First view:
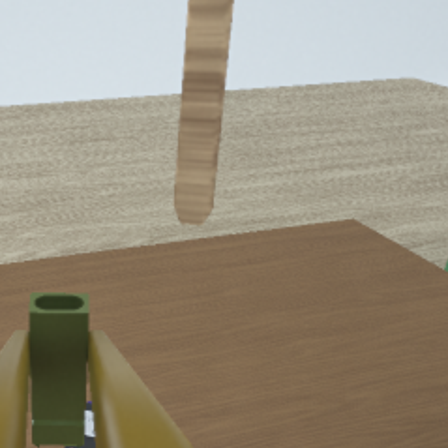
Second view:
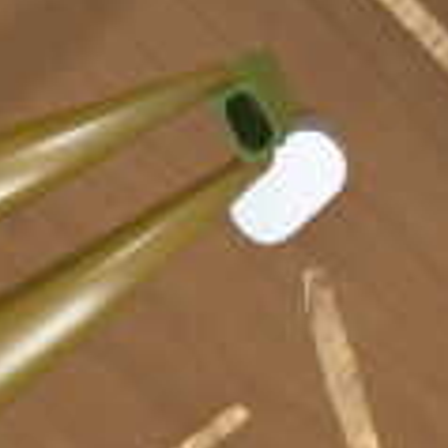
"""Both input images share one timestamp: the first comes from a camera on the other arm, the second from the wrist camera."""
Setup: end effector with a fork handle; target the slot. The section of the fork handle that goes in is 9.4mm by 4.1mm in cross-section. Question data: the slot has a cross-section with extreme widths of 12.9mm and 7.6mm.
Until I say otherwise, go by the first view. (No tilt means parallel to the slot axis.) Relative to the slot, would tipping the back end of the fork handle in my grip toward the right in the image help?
Yes
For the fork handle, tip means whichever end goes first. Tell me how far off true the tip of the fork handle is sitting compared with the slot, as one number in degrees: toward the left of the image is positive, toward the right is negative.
-2°
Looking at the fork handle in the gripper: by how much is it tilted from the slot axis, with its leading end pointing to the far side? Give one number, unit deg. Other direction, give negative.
-8
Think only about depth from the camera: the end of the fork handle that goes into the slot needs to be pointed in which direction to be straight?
Away from the camera
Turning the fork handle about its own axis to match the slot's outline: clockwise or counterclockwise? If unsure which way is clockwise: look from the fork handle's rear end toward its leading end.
Counterclockwise
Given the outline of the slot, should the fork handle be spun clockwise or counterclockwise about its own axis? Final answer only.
Counterclockwise
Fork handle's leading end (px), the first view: (191,223)
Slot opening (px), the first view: (59,302)
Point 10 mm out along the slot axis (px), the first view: (59,268)
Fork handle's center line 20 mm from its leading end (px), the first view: (199,135)
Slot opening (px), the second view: (248,122)
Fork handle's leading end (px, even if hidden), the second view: (312,284)
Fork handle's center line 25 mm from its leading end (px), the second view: (323,316)
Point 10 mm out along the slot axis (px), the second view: (244,132)
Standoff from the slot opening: 22.3 mm
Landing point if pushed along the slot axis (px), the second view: (316,251)
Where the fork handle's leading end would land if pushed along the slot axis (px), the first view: (180,303)
